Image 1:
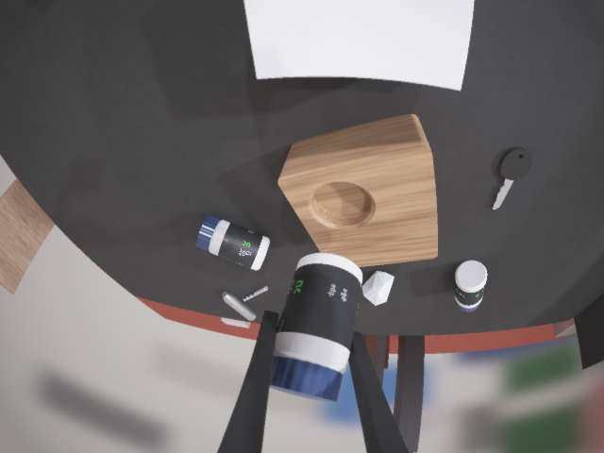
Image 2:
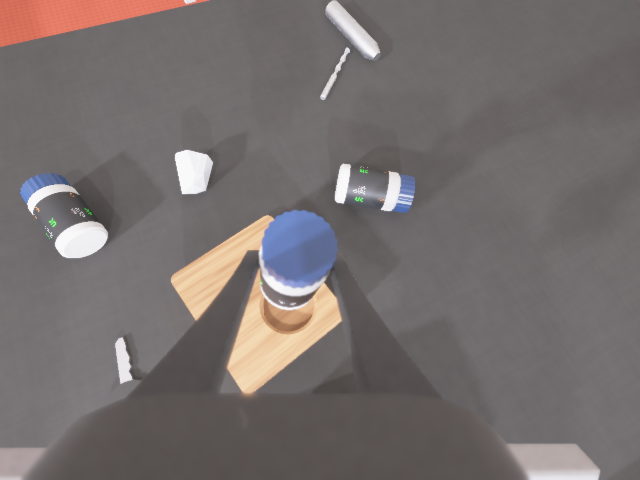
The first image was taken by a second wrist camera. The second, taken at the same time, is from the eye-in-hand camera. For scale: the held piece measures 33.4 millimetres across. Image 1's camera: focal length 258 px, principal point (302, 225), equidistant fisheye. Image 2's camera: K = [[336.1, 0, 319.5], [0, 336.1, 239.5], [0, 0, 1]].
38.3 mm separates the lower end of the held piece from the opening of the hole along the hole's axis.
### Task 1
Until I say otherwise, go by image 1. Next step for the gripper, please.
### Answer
Swing the held piece's back end 4° right, pivoting on its leading end. Shift the held piece 0.0019 m right and 0.0062 m closer to the camera. Then guide it straight in.
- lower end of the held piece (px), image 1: (330, 270)
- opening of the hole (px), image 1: (341, 207)
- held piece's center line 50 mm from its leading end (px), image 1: (306, 366)
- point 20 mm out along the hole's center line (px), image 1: (338, 234)
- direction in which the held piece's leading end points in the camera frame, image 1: [0.25, -0.73, 0.63]
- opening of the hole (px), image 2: (288, 304)
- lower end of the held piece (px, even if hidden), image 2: (289, 281)
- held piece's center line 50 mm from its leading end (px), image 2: (297, 254)
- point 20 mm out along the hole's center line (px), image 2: (288, 298)
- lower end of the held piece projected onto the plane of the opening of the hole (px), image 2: (289, 294)
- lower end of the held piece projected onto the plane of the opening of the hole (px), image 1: (337, 214)
